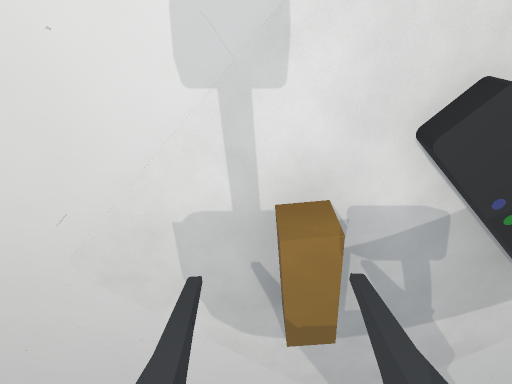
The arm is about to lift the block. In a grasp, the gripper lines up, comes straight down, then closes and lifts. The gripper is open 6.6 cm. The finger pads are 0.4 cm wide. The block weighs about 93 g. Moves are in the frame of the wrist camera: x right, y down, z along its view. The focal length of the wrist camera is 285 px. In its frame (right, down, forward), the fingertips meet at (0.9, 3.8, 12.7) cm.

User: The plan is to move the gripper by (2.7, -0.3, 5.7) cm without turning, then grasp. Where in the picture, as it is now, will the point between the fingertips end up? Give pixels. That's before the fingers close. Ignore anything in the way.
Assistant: (311, 246)

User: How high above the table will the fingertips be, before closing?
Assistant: 0.5 cm

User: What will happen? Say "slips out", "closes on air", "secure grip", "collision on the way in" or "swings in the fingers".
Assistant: secure grip
